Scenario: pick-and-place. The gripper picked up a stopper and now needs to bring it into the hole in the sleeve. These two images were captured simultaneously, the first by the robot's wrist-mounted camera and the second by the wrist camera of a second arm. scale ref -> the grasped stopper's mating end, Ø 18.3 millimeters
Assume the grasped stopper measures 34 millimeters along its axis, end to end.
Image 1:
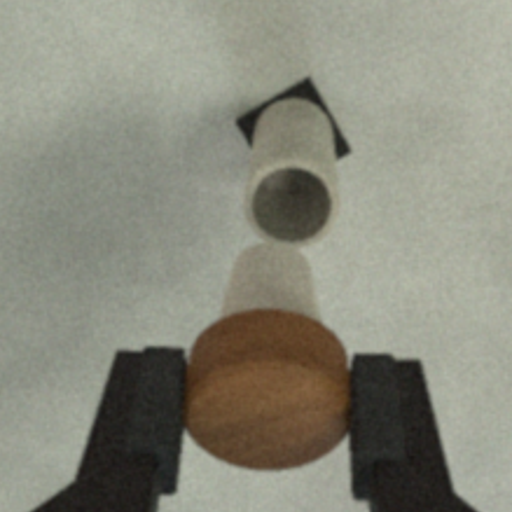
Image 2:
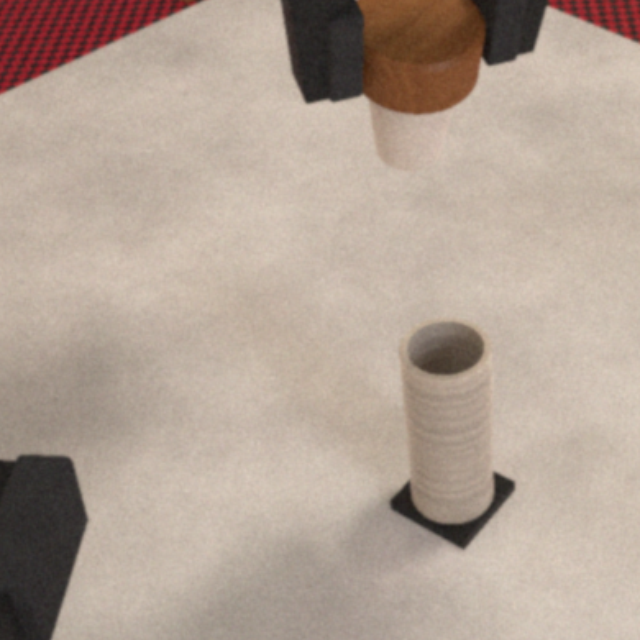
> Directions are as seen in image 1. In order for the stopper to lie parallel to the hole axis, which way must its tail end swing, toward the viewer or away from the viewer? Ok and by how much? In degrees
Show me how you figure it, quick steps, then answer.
Tip at [271, 273]
30 mm back along its center line: [267, 401]
If it were straight, that would be at [265, 360]
The difference has a component of 45.1 px away from the viewer
At about 5.61 px/mm, that's 45.1 / 5.61 = 8.0 mm
Its tail end leans asin(8.0 / 30) = 15° that way, so its tip points toward the viewer
=> 15° toward
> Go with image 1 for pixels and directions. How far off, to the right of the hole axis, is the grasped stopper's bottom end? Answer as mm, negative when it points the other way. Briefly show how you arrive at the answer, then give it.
Tip at [271, 273], hole at [291, 205]
Gap along the axis ≈ 54.1 mm
Pushed straight in, it lands at [278, 173]
Its miss has a component of 14.5 px to the left
Scale that way ≈ 4.24 px/mm
Offset = 14.5 / 4.24 = 3.4 mm
=> -3.4
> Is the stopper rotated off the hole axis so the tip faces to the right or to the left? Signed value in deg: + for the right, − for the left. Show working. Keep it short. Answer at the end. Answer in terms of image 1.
Tip at [271, 273]
30 mm back along its center line: [267, 401]
If it were straight, that would be at [265, 360]
The difference has a component of 3.9 px to the right
At about 6.65 px/mm, that's 3.9 / 6.65 = 0.6 mm
Its tail end leans asin(0.6 / 30) = 1° that way, so its tip points to the left
=> -1
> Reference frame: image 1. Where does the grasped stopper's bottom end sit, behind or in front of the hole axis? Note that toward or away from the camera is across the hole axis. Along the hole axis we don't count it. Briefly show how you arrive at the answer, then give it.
Image 1: tip at [271, 273], hole at [291, 205]
Image 2: tip at [408, 145], hole at [445, 347]
Let g be the gap along the axis, d the offset away from image 1's camera, and s the offset to the right in image 1
s ≈ -3.4 mm
In image 1 it looks 12.0 mm out along the axis: 0.36 g + 0.93 d + 0.02 s = 12.0
In image 2 it looks 43.5 mm out along the axis: 0.72 g - 0.65 d + 0.23 s = 43.5
Solving: g = 54.3 mm, d = -8.0 mm
=> in front
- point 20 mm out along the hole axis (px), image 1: [290, 238]
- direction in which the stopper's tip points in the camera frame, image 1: [0.01, -0.69, 0.73]
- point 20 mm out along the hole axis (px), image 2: [442, 285]
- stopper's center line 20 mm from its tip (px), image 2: [413, 76]
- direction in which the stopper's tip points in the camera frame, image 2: [-0.07, 0.48, 0.87]
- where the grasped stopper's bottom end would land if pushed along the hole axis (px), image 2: [421, 331]
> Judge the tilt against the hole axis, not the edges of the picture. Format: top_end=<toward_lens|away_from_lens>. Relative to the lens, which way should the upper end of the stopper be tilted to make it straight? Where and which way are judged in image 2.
top_end=away_from_lens
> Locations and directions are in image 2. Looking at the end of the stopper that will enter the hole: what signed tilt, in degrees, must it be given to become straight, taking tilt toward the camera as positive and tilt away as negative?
14°
